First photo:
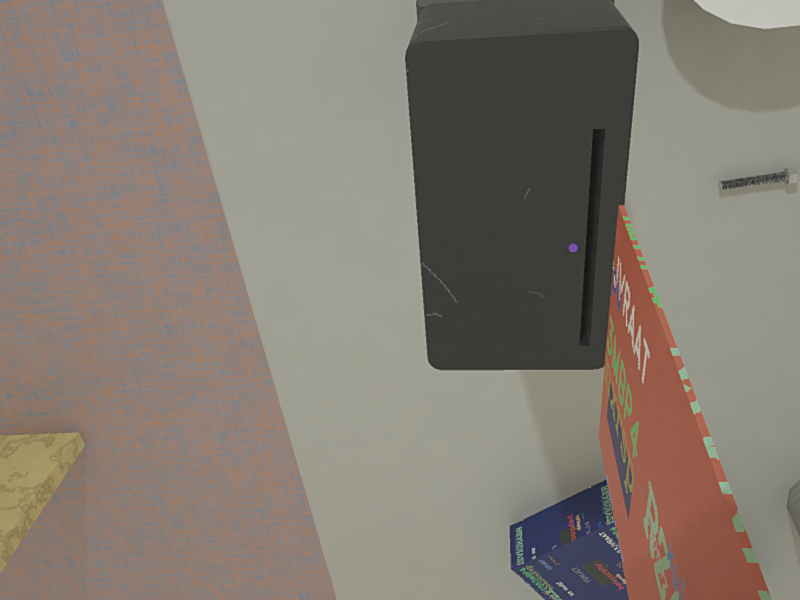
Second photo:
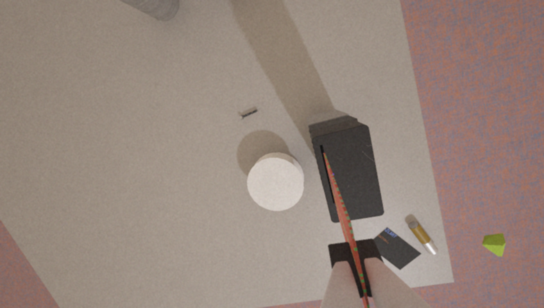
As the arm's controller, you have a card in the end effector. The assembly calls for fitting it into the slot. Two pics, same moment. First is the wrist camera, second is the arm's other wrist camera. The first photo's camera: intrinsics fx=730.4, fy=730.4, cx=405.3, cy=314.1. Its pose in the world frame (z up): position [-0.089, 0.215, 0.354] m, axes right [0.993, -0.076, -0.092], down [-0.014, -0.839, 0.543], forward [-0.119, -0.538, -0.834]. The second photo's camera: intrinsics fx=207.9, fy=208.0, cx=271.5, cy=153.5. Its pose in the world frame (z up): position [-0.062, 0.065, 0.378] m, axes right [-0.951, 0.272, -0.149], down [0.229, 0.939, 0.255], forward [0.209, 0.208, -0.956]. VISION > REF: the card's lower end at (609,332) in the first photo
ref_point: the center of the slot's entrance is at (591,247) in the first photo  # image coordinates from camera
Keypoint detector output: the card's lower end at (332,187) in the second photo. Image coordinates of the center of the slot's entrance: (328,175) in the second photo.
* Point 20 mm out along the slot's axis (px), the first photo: (602,292)
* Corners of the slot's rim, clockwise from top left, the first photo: (592,129), (605,128), (589,345), (579,345)
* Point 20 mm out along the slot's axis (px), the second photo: (330,184)
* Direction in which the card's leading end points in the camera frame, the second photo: [0.15, -0.25, 0.96]
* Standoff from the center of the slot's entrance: 31.7 mm
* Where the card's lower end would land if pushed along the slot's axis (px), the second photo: (327,172)
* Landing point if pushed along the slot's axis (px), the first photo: (590,254)
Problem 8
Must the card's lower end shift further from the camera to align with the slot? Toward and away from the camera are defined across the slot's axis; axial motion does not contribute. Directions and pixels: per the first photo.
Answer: No
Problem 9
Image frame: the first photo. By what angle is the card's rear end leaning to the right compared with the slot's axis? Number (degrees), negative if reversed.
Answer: 0
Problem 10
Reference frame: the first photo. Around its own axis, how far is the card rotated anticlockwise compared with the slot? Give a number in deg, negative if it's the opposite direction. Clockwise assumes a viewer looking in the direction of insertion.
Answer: 0
